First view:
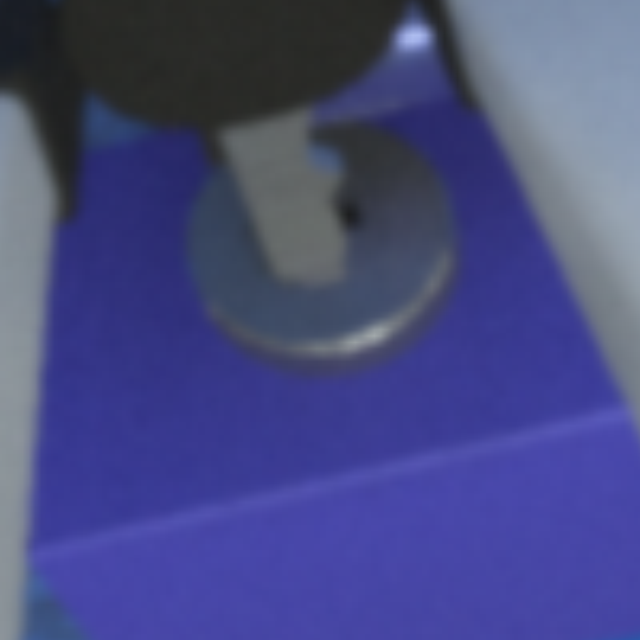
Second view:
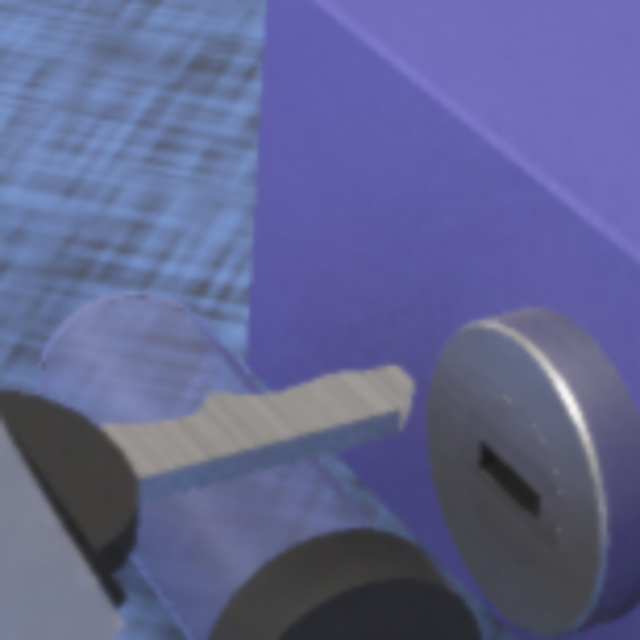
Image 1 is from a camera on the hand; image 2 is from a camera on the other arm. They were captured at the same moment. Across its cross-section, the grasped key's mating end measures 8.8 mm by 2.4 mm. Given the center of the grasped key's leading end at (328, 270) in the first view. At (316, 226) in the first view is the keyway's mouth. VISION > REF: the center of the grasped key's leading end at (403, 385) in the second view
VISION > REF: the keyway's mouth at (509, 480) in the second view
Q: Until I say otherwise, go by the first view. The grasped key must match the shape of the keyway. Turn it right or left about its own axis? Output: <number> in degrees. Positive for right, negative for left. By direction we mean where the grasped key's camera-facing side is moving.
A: 0.0
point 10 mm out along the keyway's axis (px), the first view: (296, 171)
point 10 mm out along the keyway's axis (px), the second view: (407, 509)
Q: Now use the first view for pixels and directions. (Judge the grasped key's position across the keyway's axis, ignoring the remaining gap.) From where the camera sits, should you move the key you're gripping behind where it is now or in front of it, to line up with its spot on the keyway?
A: Behind
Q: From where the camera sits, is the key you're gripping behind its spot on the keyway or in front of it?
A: In front
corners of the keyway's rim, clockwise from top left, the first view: (269, 226), (357, 203), (363, 226), (274, 249)
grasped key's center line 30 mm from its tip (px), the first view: (258, 74)
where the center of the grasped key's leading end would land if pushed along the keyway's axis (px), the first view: (349, 330)
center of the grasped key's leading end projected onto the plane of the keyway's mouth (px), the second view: (519, 354)
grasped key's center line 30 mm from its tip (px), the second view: (69, 473)
